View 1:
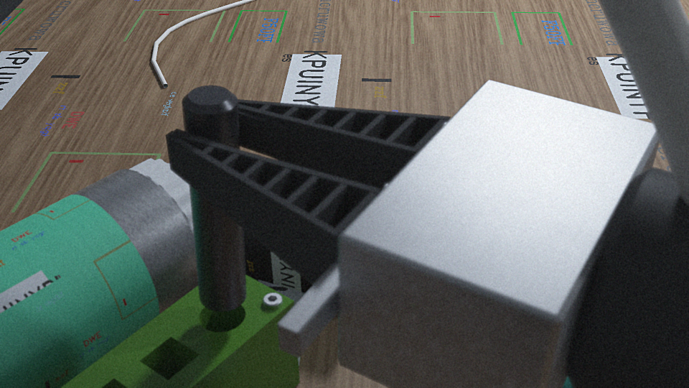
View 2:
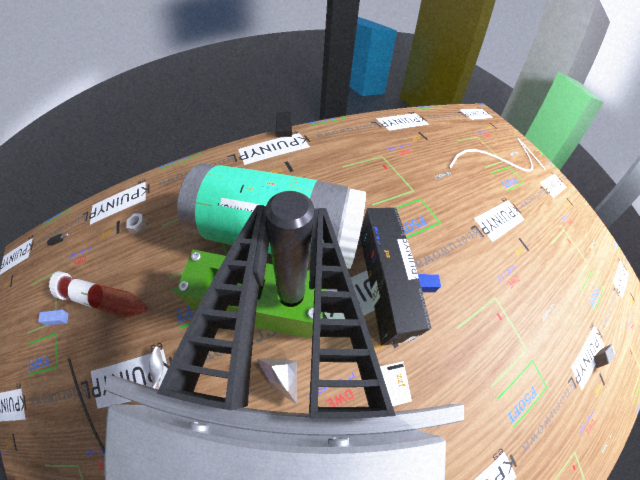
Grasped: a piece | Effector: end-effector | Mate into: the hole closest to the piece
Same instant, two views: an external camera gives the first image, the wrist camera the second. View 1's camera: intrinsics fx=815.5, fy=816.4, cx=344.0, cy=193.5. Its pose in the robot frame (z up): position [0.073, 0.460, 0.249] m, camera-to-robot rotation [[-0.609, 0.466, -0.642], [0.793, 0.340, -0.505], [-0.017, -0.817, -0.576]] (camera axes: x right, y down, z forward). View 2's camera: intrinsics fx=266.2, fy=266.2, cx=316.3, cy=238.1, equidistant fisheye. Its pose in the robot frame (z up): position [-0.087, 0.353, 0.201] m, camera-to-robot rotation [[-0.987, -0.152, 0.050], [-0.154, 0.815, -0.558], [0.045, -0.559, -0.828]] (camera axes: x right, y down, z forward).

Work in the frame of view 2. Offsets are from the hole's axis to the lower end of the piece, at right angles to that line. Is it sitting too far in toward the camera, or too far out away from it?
Too far in toward the camera
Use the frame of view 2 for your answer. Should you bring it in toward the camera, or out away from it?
Out away from it
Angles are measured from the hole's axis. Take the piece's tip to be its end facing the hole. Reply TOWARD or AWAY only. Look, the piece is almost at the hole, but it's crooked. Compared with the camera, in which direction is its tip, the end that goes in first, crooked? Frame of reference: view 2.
AWAY
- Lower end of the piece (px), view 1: (223, 299)
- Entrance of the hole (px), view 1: (222, 315)
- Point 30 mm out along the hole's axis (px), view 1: (213, 250)
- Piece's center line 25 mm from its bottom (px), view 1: (219, 243)
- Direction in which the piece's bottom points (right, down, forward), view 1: [-0.03, 0.82, 0.57]
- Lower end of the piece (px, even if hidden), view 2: (291, 291)
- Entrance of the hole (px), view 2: (290, 294)
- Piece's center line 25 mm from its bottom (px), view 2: (290, 274)
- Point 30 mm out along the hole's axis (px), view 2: (288, 273)
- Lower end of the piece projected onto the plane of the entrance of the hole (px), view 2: (291, 295)
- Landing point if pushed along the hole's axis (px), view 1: (225, 315)
